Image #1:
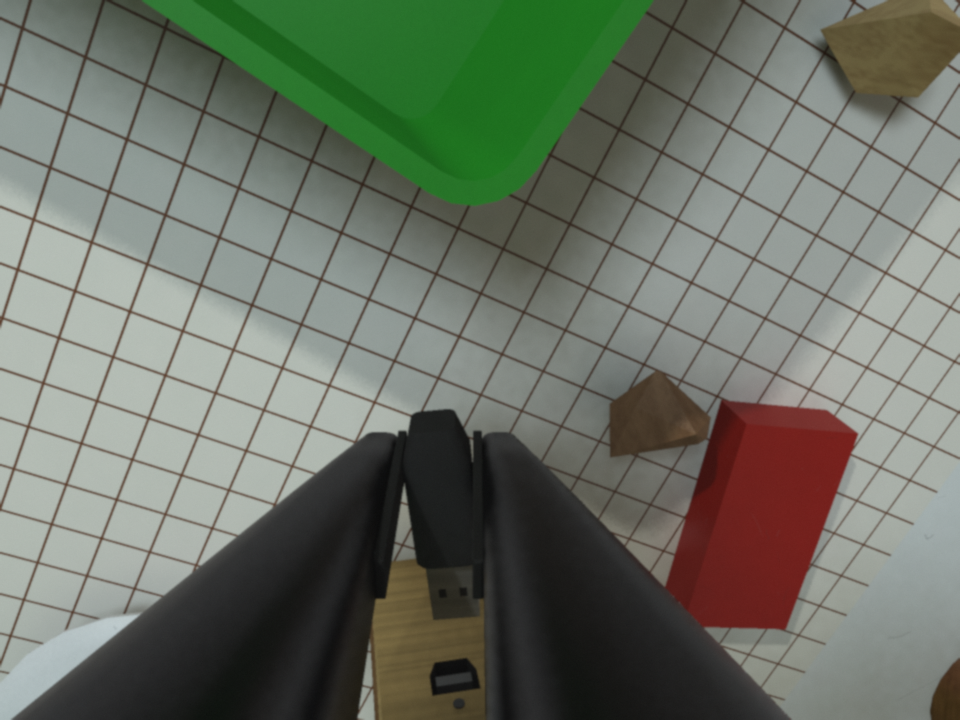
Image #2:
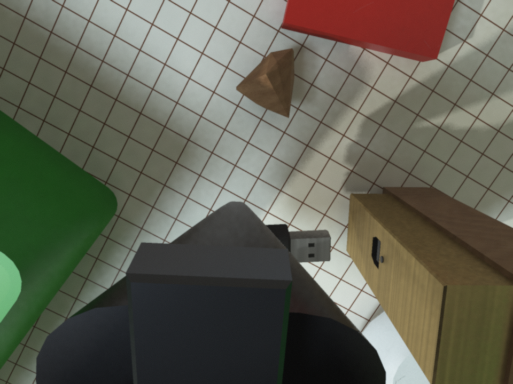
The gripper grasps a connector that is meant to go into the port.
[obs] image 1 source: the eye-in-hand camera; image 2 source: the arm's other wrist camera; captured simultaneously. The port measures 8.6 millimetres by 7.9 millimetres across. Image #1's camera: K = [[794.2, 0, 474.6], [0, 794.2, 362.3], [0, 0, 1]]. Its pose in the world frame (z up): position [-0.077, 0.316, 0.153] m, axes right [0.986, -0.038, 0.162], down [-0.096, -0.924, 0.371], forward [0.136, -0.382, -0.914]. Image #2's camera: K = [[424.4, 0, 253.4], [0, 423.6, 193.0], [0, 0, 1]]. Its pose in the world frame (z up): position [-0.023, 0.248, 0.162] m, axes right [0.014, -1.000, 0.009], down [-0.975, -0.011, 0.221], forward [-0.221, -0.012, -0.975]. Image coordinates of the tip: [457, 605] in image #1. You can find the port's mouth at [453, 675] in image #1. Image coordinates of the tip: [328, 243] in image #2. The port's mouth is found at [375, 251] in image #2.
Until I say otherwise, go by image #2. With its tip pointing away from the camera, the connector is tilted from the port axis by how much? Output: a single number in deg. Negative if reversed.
-1
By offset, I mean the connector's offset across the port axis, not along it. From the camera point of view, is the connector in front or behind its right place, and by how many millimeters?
Behind, 1 mm
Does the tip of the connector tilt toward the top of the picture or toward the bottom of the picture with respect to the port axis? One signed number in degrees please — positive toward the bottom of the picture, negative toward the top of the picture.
-3
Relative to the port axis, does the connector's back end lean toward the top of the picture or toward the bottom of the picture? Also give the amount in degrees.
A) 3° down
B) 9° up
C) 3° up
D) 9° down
A
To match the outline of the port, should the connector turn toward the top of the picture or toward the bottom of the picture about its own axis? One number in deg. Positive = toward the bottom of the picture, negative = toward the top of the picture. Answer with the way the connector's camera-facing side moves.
-9
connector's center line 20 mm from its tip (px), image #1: [444, 508]
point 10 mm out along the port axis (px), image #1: [450, 631]
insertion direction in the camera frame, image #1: [0.04, 0.92, 0.38]
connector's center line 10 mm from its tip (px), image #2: [295, 244]
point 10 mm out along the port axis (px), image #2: [342, 250]
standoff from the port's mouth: 14 mm
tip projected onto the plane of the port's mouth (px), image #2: [374, 243]
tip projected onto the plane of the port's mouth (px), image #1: [460, 666]
